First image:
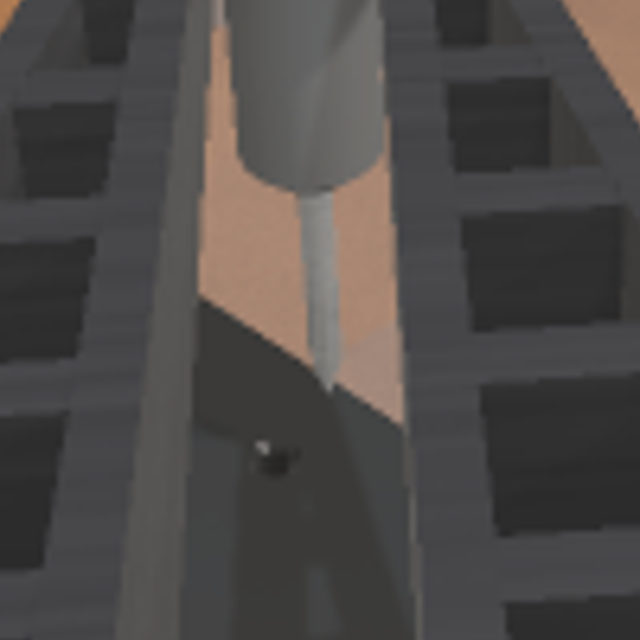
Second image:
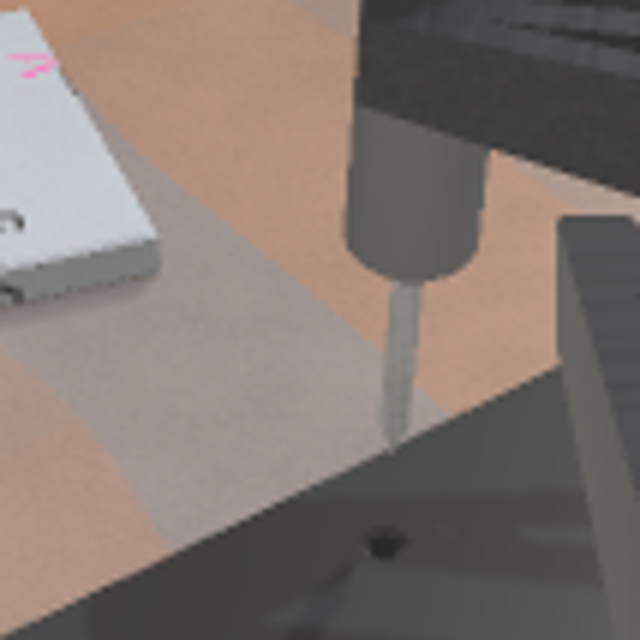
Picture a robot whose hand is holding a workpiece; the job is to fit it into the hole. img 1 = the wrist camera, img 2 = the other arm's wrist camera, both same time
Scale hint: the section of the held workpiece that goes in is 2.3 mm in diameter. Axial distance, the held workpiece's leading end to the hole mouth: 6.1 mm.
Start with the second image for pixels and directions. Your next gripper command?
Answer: Tilt the workpiece's upper end 3° to the left and 6° away from the viewer, pivoting on its tip. Shift the workpiece 3 mm toward the viewer. Then slide it straight in.
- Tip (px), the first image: (328, 390)
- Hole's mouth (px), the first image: (275, 457)
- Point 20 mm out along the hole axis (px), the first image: (287, 227)
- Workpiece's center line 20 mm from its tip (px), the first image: (312, 165)
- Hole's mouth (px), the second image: (384, 542)
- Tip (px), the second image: (391, 453)
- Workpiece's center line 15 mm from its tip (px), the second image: (404, 308)
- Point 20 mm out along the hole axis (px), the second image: (387, 333)
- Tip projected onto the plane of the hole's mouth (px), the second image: (390, 513)
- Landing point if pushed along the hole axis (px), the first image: (324, 457)
